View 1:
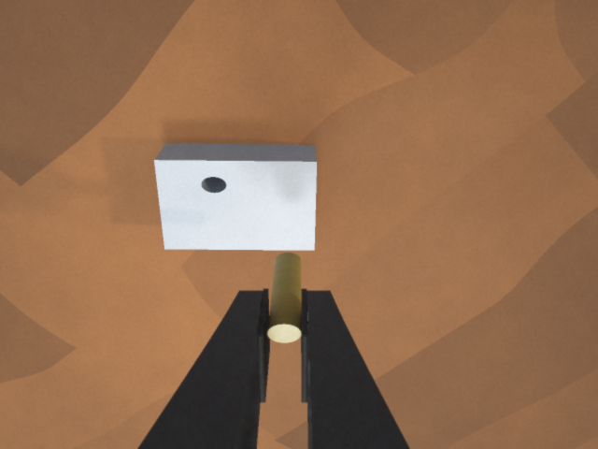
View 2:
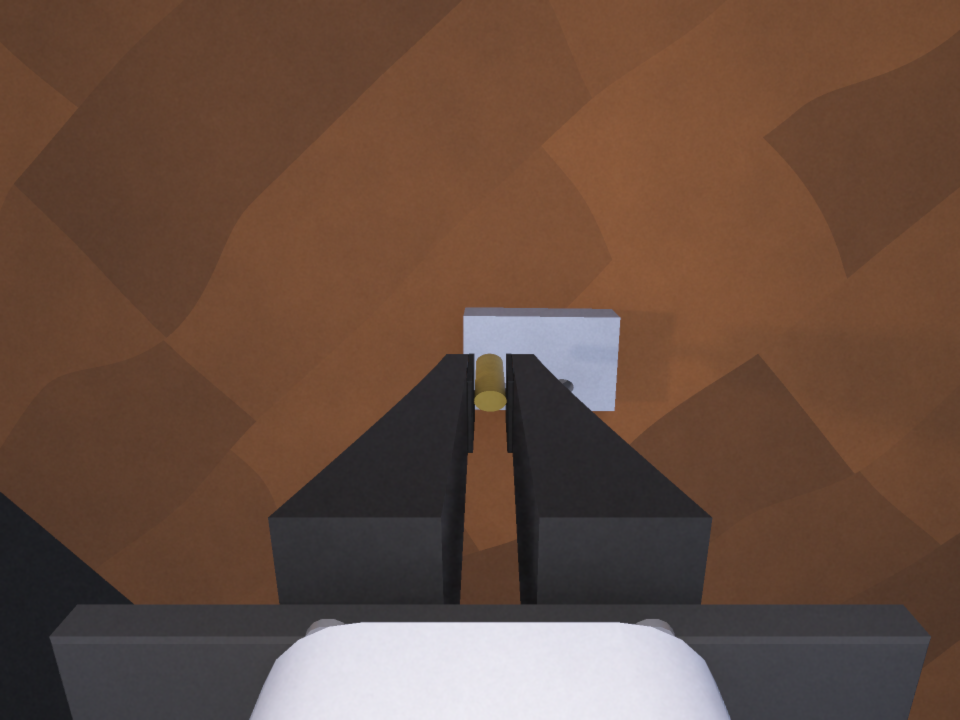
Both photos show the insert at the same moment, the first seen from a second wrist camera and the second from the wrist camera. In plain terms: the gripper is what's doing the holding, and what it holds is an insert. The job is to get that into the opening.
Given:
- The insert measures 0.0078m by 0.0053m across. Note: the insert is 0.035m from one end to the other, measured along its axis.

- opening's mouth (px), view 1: [213, 184]
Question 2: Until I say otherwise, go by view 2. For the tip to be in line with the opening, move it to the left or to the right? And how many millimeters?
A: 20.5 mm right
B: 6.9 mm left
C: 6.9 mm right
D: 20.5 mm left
A
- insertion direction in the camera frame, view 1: [0.00, -0.45, 0.89]
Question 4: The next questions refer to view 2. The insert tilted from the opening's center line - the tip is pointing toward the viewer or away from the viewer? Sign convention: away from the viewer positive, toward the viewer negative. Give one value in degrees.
-1
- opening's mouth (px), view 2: [561, 387]
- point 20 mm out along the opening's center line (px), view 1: [203, 212]
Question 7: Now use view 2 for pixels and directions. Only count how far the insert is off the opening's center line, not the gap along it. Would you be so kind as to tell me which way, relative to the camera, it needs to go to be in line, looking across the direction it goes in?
Away from the camera
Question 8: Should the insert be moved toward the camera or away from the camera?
away from the camera
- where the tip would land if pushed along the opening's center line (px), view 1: [289, 225]
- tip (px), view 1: [288, 260]
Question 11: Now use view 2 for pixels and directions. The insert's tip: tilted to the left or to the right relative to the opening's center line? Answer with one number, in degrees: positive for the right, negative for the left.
0
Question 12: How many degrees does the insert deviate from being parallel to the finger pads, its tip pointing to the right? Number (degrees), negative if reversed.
0
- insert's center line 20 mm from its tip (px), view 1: [286, 298]
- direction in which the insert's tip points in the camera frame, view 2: [-0.01, -0.28, 0.96]
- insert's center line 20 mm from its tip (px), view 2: [489, 383]
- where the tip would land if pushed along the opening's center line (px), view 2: [489, 345]
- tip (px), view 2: [489, 362]
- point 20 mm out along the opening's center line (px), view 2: [568, 406]
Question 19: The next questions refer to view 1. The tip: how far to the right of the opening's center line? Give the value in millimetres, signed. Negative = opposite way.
+26.2
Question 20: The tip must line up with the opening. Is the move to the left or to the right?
left
